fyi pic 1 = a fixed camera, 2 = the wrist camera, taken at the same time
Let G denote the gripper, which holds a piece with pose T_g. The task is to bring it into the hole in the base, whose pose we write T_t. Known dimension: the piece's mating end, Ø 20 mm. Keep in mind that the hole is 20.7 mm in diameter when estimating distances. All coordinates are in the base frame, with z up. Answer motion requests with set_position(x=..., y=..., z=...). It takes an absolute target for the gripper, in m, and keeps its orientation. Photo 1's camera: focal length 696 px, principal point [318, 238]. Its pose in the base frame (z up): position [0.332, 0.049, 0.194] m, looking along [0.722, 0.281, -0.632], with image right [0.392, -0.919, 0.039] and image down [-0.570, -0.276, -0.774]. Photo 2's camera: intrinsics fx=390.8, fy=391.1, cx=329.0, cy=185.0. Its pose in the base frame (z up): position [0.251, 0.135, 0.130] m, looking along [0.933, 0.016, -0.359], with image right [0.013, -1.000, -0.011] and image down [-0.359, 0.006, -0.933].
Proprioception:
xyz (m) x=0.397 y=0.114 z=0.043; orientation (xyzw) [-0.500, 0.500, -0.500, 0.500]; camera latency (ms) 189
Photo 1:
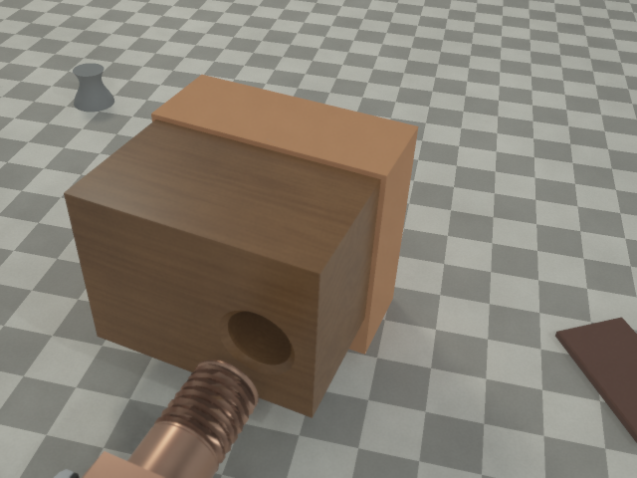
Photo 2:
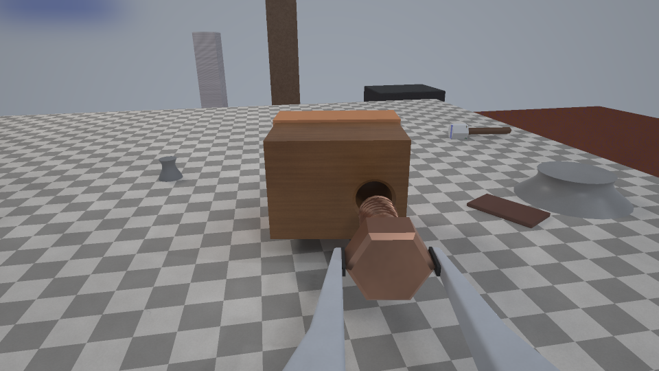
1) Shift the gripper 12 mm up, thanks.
set_position(x=0.397, y=0.114, z=0.055)
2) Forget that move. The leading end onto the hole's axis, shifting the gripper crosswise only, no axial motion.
set_position(x=0.397, y=0.114, z=0.043)
